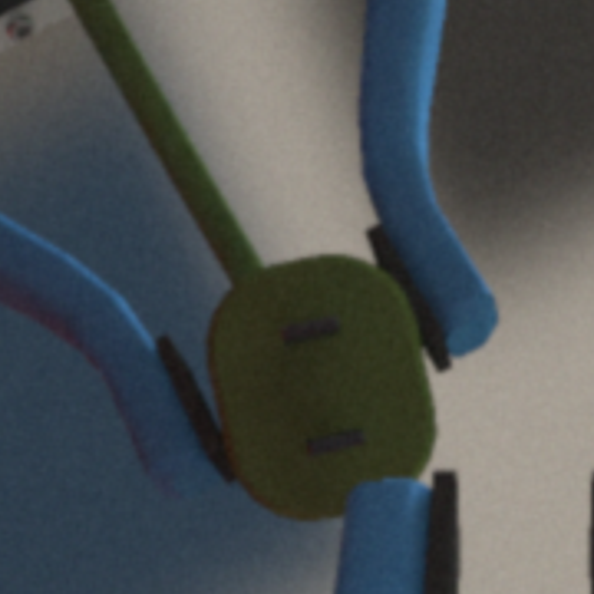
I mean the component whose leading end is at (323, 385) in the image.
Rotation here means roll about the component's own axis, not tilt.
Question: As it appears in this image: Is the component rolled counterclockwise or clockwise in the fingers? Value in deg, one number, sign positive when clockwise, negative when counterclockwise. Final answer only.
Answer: 15

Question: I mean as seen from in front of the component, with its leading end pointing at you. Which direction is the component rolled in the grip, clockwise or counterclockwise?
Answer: clockwise

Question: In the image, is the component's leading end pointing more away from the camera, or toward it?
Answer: toward

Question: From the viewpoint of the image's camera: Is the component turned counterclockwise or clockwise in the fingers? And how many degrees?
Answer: clockwise, 15 degrees

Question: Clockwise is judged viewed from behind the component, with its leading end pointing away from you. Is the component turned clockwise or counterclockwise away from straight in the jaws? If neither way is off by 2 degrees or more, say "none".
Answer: counterclockwise
